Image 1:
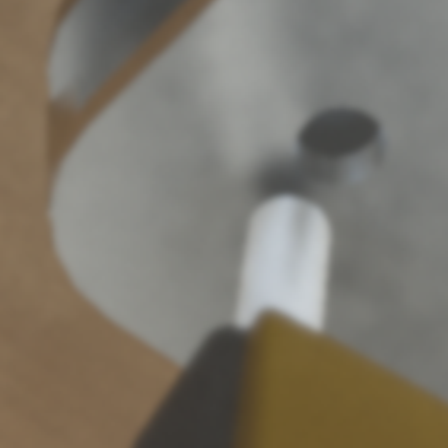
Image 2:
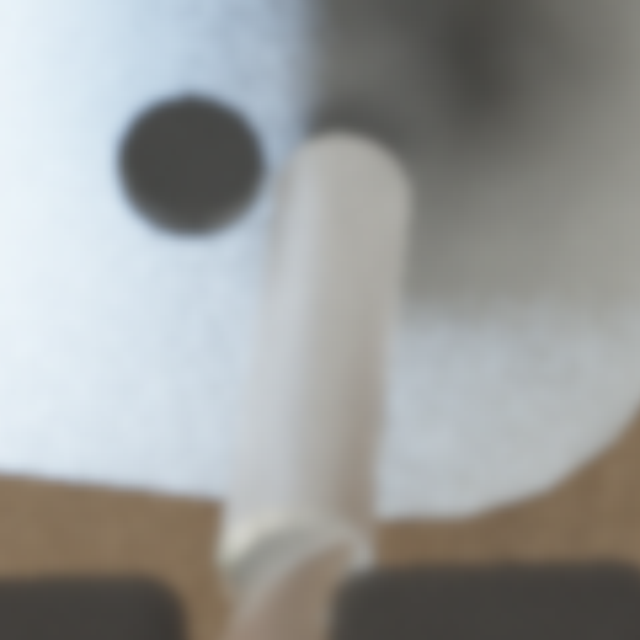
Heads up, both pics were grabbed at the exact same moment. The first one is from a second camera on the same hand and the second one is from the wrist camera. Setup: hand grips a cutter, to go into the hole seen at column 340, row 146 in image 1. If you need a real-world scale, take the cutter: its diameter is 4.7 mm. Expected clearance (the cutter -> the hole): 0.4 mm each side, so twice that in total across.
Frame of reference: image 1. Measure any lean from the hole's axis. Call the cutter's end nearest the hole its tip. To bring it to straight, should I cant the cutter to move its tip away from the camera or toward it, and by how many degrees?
Tip toward the camera, 9°

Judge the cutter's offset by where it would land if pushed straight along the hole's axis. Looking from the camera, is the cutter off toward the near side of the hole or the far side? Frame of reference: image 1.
Far side

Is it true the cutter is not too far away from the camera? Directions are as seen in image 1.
No

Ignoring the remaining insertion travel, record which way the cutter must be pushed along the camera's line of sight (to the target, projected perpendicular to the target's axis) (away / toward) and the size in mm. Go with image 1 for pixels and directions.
Toward, 3.9 mm

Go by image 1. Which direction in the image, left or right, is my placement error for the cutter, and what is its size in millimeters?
Left, 3.7 mm

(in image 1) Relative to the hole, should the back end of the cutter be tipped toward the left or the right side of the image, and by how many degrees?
Toward the right side, 6 degrees

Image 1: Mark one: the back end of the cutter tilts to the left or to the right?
left
